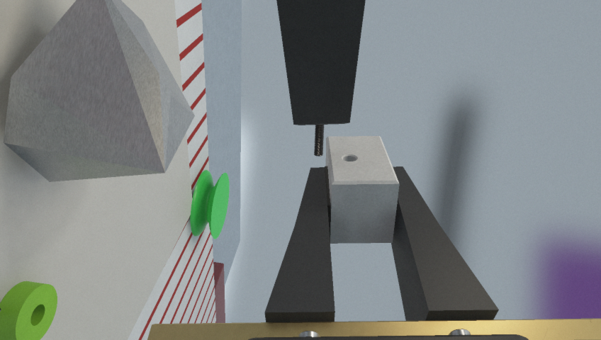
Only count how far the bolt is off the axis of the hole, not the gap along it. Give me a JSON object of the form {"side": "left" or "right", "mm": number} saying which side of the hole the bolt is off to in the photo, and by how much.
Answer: {"side": "left", "mm": 10.1}

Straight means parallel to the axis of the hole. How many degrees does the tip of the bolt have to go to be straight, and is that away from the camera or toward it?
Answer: 7°, away from the camera

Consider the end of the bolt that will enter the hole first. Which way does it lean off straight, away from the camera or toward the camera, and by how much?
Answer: Toward the camera, 7°
